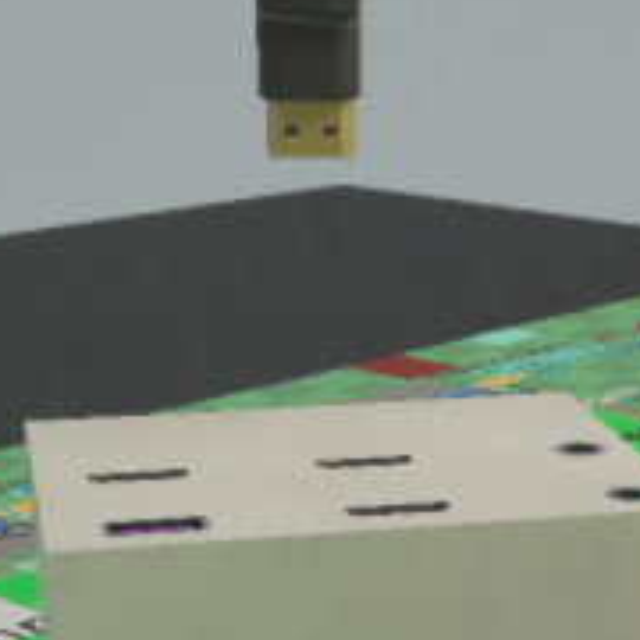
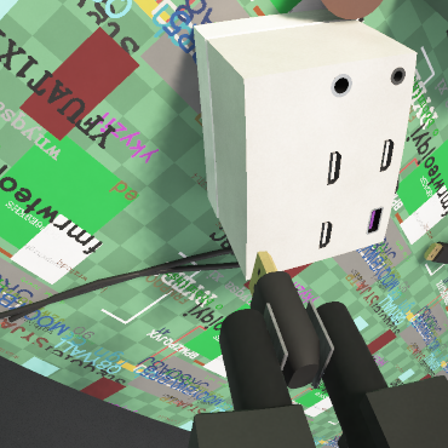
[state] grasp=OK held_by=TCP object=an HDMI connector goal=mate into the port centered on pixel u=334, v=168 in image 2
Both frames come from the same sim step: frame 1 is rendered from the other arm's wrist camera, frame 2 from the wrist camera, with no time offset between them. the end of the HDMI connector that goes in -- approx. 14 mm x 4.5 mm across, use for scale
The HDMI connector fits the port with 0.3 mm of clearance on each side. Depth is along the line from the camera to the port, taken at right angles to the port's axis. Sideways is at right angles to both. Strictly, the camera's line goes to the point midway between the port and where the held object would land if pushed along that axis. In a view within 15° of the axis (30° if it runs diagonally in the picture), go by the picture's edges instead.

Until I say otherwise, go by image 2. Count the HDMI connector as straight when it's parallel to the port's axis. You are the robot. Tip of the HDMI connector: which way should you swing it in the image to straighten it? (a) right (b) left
b
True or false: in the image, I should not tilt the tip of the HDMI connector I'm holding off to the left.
False
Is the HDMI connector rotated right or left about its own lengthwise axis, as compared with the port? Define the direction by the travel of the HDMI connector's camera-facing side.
right
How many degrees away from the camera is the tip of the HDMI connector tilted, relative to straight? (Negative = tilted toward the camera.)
1.7°
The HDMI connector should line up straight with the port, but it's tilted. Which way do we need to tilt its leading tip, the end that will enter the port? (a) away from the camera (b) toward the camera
b
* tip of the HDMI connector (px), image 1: (311, 157)
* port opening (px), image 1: (365, 462)
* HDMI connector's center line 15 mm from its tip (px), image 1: (309, 58)
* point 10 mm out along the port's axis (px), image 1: (364, 396)
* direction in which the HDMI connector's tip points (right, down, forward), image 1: [0.00, 0.94, 0.35]
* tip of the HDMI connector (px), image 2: (260, 268)
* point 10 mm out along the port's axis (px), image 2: (347, 183)
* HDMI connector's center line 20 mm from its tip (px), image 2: (281, 321)
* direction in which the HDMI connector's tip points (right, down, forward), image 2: [-0.09, -0.51, 0.86]
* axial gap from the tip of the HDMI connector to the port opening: 0.0383 m
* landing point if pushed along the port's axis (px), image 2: (222, 192)
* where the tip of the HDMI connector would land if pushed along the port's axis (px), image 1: (317, 392)
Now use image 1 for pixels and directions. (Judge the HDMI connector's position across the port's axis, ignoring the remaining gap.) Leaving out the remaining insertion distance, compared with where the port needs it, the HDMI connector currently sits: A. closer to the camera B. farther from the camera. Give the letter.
B
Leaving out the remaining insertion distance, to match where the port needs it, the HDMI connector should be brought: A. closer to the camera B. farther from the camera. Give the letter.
A
